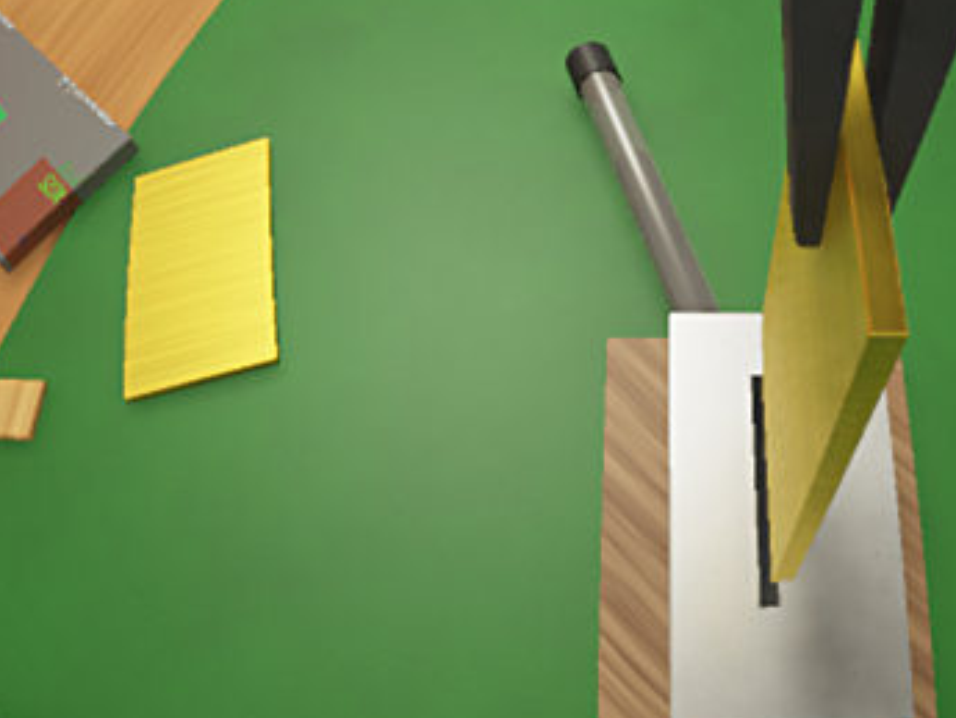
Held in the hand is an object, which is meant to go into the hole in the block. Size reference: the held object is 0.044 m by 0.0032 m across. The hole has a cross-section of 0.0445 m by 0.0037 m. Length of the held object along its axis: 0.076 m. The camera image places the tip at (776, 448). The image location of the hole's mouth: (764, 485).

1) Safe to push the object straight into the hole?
Yes. It's lined up and straight, so slide it straight in.

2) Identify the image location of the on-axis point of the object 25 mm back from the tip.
(794, 378)

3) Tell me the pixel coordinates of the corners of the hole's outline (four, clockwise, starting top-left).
(749, 374), (768, 374), (779, 607), (758, 607)

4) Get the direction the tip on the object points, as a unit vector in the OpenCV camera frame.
[0.00, 0.47, 0.88]

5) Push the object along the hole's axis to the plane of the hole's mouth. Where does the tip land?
(765, 485)

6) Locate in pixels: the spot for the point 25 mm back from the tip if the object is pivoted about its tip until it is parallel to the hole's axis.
(796, 378)
